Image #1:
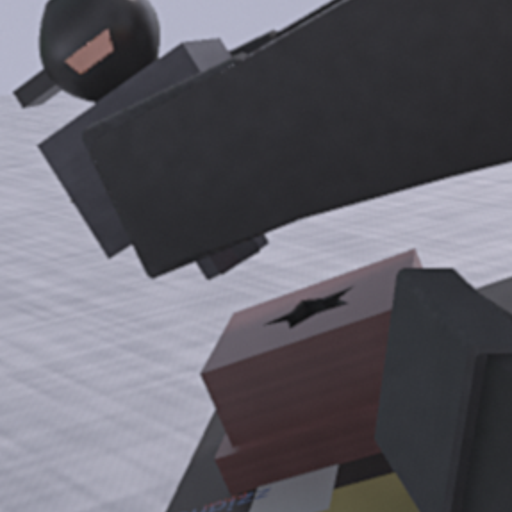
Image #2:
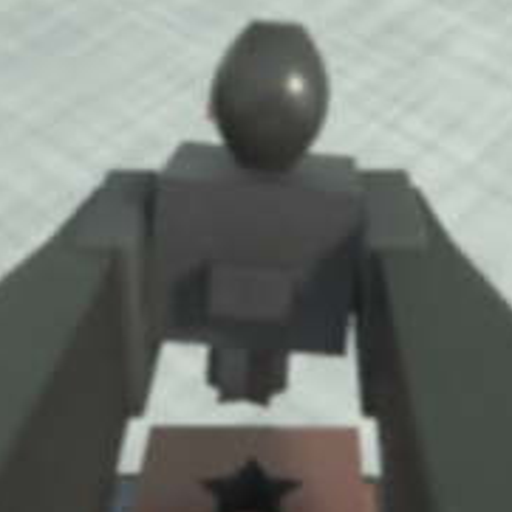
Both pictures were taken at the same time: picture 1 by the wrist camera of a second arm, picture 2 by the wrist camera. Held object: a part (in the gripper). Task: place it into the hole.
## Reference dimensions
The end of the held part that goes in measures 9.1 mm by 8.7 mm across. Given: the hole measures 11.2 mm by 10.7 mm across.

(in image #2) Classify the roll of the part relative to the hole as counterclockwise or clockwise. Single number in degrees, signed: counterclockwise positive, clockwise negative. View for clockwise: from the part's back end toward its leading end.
0
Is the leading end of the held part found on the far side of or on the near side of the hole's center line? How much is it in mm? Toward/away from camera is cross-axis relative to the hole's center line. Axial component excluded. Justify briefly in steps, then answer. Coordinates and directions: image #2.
Image #2: leading end at (245, 393), hole at (249, 492)
Image #1: leading end at (239, 262), hole at (311, 308)
Let g be the gap along the axis, d the offset away from image #2's camera, and s the offset to the right in image #2
s ≈ -0.3 mm
In image #2 it looks 10.4 mm out along the axis: 0.79 g + 0.61 d = 10.4
In image #1 it looks -5.8 mm across the axis (right is positive): -0.99 d + 0.15 s = -5.8
Solving: g = 8.7 mm, d = 5.8 mm
=> 5.8 mm to the far side
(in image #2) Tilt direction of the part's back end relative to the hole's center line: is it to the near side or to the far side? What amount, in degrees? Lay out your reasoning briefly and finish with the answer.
If it were straight, the part would be seen about 58° from end-on
It's seen about 68° from end-on
Its back end leans 68 - 58 = 10° to the far side, so its leading end points to the near side
=> 10 degrees to the far side
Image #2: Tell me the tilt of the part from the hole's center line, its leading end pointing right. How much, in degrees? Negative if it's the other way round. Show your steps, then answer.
Leading end at (245, 393)
30 mm back along its center line: (268, 120)
If it were straight, that would be at (241, 131)
The difference has a component of 27.7 px right
At about 10.05 px/mm, that's 27.7 / 10.05 = 2.8 mm
Its back end leans asin(2.8 / 30) = 5° that way, so its leading end points left
=> -5
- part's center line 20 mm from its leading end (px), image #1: (153, 126)
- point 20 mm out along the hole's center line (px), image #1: (248, 160)
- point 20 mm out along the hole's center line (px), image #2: (247, 327)
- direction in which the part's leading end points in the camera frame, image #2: [-0.09, 0.97, 0.23]
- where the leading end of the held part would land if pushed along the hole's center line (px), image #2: (246, 459)
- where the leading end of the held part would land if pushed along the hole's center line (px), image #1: (266, 325)
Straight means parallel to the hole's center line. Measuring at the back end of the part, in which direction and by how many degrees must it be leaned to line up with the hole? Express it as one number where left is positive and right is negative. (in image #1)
-9°
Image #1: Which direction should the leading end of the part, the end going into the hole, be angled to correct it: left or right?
left
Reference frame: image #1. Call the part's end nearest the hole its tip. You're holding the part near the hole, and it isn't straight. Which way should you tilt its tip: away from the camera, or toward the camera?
away
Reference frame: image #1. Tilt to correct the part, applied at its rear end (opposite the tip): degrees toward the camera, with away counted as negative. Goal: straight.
7°
